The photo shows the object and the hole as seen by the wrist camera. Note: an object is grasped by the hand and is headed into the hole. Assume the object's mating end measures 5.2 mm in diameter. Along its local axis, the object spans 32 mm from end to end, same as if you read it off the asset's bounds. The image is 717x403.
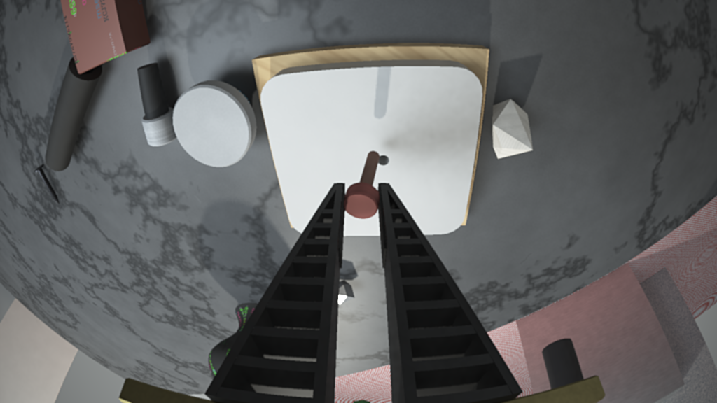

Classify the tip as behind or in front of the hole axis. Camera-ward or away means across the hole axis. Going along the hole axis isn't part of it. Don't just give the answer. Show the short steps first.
Tip at (373, 156), hole at (383, 160)
Gap along the axis ≈ 9.7 mm
Pushed straight in, it lands at (373, 145)
Its miss has a component of 14.7 px toward the viewer
Scale that way ≈ 1.91 px/mm
Offset = 14.7 / 1.91 = 7.7 mm
Answer: in front

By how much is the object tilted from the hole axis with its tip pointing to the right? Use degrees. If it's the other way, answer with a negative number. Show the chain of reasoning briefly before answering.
Tip at (373, 156)
30 mm back along its center line: (361, 202)
If it were straight, that would be at (371, 198)
The difference has a component of 10.7 px to the left
At about 2.89 px/mm, that's 10.7 / 2.89 = 3.7 mm
Its back end leans asin(3.7 / 30) = 7° that way, so its tip points to the right
Answer: 7

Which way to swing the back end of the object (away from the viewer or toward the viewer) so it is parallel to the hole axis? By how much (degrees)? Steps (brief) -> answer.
Tip at (373, 156)
30 mm back along its center line: (361, 202)
If it were straight, that would be at (371, 198)
The difference has a component of 4.2 px away from the viewer
At about 2.29 px/mm, that's 4.2 / 2.29 = 1.8 mm
Its back end leans asin(1.8 / 30) = 3° that way, so its tip points toward the viewer
Answer: 3 deg toward

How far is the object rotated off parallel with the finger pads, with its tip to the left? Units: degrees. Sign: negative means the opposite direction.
-10
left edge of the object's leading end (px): (367, 155)
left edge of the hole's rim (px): (377, 160)
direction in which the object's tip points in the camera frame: [0.18, -0.65, 0.74]
